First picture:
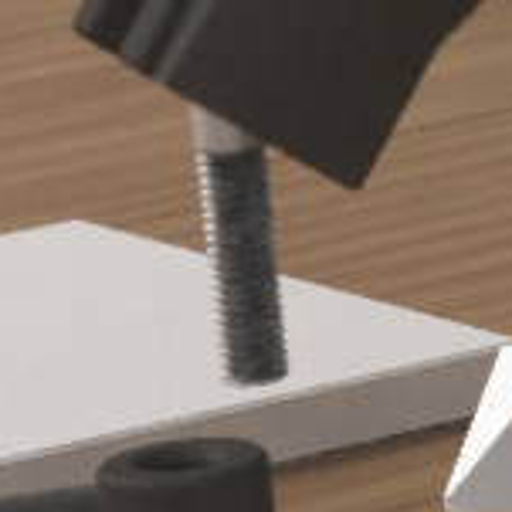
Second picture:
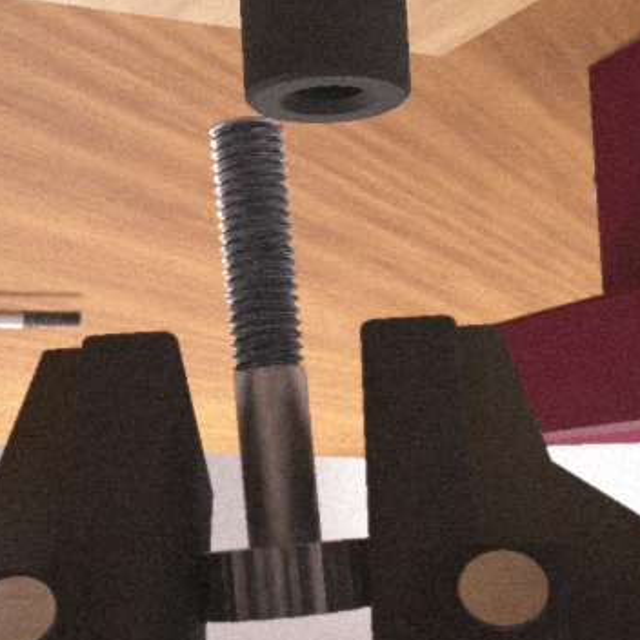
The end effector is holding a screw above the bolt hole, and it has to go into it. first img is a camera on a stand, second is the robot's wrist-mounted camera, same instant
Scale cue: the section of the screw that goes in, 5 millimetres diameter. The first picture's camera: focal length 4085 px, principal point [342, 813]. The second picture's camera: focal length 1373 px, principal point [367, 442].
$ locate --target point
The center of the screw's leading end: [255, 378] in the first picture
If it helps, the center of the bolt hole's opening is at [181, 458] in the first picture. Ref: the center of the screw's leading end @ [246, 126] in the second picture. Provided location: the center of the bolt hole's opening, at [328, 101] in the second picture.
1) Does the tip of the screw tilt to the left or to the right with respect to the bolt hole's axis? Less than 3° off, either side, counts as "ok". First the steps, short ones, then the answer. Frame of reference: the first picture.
Tip at [255, 378]
10 mm back along its center line: [240, 237]
If it were straight, that would be at [239, 236]
The difference has a component of 1.4 px to the right
At about 14.55 px/mm, that's 1.4 / 14.55 = 0.1 mm
Its tail end leans asin(0.1 / 10) = 1° that way, so its tip points to the left
=> ok
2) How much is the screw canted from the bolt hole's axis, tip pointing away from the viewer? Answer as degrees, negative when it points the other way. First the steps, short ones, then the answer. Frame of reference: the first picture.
If it were straight, the screw would be seen about 77° from end-on
It's seen about 75° from end-on
Its tail end leans 77 - 75 = 2° toward the viewer, so its tip points away from the viewer
=> 2
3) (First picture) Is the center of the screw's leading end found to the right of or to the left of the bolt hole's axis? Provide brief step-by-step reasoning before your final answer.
Tip at [255, 378], bolt hole at [181, 458]
Gap along the axis ≈ 3.5 mm
Pushed straight in, it lands at [261, 426]
Its miss has a component of 83.0 px to the right
Scale that way ≈ 14.48 px/mm
Offset = 83.0 / 14.48 = 5.7 mm
=> right
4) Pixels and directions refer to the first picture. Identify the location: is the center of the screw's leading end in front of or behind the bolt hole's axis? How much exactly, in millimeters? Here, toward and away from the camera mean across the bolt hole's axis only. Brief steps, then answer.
The first picture: tip at [255, 378], bolt hole at [181, 458]
The second picture: tip at [246, 126], bolt hole at [328, 101]
Let g be the gap along the axis, d the offset away from the first picture's camera, and s the offset to the right in the first picture
s ≈ 5.7 mm
In the first picture it looks 4.9 mm out along the axis: 0.97 g + 0.24 d = 4.9
In the second picture it looks -5.5 mm across the axis (right is positive): -0.99 d + 0.15 s = -5.5
Solving: g = 3.5 mm, d = 6.4 mm
=> 6.4 mm behind
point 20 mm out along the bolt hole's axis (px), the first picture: [145, 168]
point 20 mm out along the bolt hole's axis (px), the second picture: [343, 378]
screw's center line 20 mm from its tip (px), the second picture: [274, 423]
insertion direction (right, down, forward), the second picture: [-0.05, -1.00, 0.05]
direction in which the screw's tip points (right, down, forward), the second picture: [-0.10, -0.99, 0.05]
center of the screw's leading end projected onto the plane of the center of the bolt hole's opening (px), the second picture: [244, 75]
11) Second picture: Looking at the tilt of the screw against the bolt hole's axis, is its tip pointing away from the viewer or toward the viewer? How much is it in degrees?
0°
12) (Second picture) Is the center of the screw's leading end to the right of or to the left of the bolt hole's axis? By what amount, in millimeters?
5.7 mm left
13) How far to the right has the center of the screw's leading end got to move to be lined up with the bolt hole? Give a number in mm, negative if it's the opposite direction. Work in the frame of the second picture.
5.7
